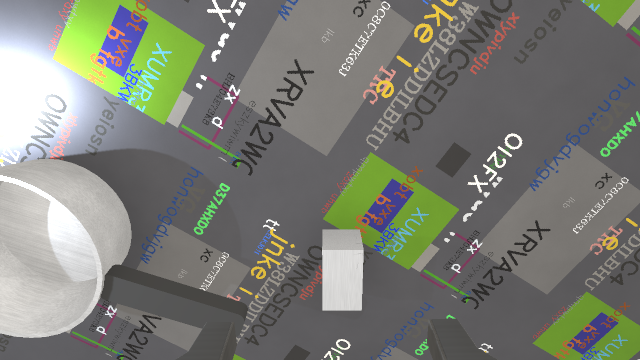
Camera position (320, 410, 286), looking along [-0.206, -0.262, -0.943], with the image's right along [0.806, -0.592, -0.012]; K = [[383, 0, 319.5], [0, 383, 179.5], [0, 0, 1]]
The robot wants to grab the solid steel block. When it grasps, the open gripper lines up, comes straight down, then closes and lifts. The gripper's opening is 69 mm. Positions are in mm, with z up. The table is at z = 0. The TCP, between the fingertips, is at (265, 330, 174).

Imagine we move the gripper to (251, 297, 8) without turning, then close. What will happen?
The fingers miss it, and close on air.
